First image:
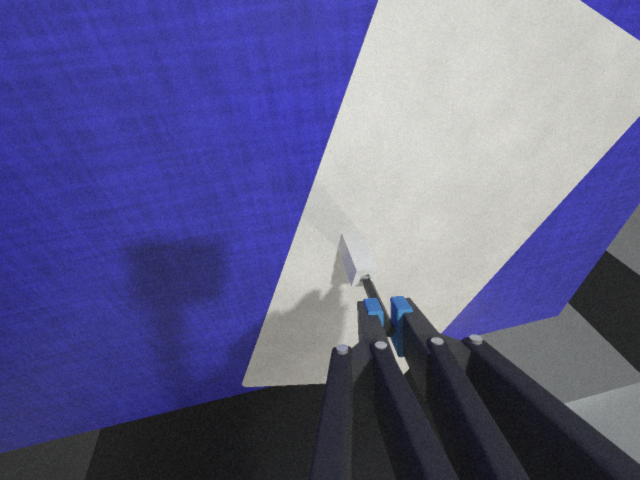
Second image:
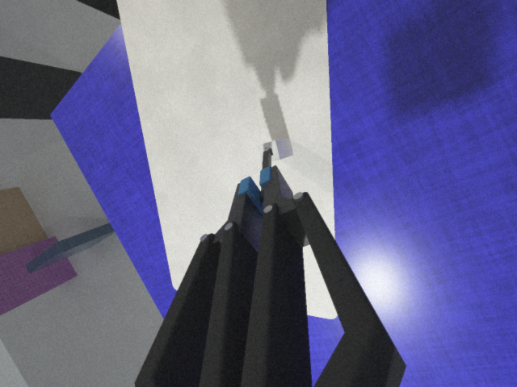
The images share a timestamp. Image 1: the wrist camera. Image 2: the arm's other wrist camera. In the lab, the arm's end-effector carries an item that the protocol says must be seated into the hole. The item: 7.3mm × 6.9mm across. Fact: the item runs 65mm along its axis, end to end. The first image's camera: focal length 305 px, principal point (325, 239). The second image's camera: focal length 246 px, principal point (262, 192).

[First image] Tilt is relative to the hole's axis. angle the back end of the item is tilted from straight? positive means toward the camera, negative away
+28°

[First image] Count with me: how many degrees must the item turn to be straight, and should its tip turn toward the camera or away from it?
28 degrees, toward the camera.

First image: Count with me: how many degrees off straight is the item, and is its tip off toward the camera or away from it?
28 degrees, away from the camera.
